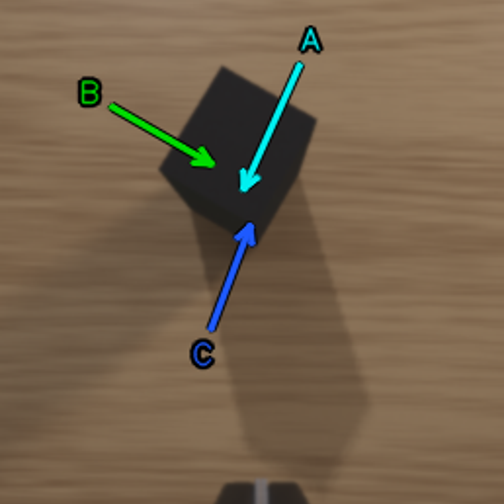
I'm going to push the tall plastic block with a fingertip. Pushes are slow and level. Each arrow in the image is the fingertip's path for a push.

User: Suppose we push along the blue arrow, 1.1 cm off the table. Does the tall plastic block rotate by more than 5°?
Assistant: Yes
